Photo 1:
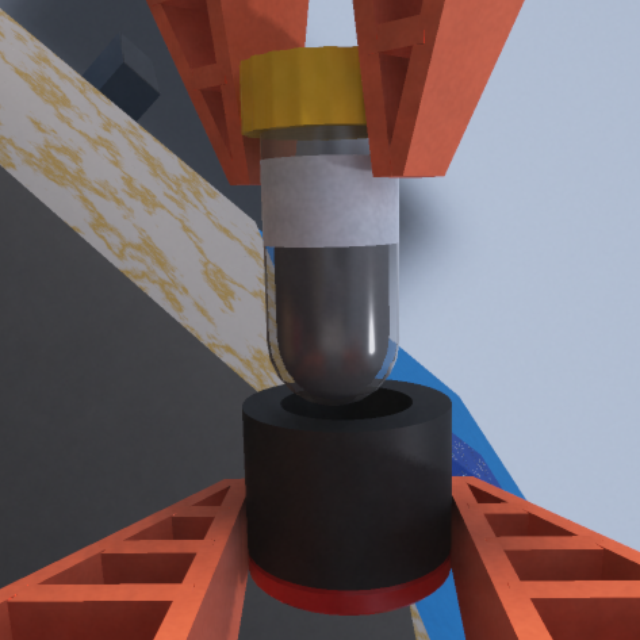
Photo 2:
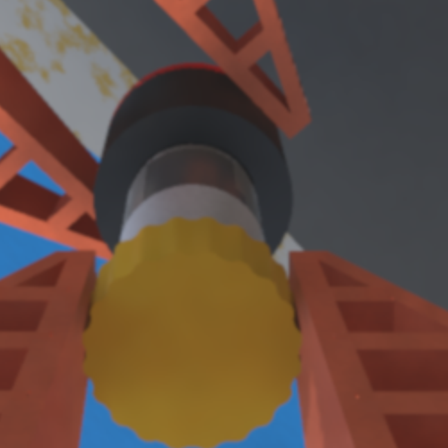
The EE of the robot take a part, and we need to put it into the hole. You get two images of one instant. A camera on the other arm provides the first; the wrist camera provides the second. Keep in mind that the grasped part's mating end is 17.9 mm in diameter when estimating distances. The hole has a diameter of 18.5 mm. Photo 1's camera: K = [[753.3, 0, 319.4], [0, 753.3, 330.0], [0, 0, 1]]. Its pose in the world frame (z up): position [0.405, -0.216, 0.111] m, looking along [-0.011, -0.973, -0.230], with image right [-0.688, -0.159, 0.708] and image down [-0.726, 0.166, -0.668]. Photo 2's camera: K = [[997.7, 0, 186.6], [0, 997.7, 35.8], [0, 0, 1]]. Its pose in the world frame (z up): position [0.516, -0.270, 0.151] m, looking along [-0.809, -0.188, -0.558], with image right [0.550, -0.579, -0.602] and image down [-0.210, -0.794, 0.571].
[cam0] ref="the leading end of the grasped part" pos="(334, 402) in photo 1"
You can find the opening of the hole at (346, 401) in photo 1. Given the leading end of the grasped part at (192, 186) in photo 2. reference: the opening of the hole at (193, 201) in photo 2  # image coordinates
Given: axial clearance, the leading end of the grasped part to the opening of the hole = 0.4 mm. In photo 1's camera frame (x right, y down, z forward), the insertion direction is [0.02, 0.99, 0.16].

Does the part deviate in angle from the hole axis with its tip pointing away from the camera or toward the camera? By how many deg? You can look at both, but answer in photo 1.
0°
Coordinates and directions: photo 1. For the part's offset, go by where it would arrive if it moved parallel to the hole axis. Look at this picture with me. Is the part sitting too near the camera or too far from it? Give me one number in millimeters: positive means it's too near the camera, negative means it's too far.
+2 mm
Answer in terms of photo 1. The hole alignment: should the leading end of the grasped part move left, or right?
right
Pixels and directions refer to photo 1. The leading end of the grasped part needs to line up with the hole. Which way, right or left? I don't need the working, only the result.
right
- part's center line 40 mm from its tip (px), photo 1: (328, 99)
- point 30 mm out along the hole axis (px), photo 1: (342, 182)
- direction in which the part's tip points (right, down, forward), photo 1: [0.02, 0.99, 0.16]
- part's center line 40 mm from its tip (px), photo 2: (192, 330)
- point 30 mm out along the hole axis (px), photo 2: (193, 303)
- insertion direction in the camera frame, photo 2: [0.01, -0.23, 0.97]
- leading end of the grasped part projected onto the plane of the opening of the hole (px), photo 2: (192, 185)
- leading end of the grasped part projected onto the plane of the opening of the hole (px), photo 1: (334, 405)
